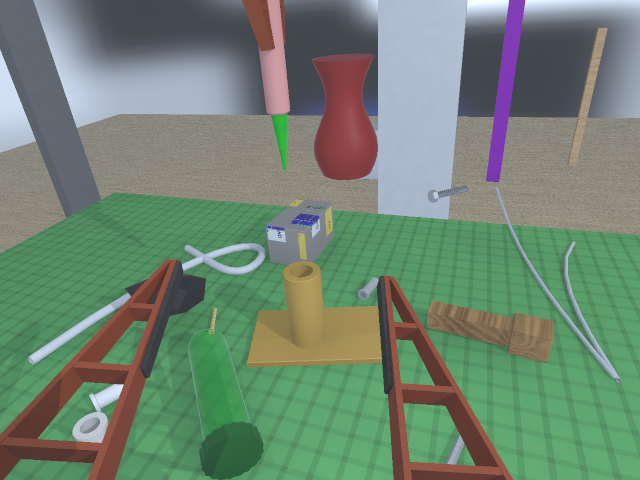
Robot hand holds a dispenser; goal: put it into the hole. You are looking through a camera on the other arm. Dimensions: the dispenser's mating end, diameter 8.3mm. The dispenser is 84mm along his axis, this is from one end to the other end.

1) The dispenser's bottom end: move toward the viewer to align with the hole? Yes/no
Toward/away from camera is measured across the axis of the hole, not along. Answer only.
no

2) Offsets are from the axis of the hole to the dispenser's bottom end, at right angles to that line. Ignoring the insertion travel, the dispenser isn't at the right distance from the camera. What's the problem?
It's too close to the camera.

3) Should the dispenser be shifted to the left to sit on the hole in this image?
No

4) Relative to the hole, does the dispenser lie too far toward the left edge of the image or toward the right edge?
It lies too far toward the left edge.
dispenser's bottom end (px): (285, 170)
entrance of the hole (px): (301, 270)
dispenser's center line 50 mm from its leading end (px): (273, 69)
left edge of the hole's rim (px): (289, 272)
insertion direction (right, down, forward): [0.07, 0.88, 0.48]
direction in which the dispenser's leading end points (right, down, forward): [0.07, 0.88, 0.48]
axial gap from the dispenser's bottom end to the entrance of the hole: 69.6 mm
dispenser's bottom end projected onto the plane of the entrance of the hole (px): (297, 279)
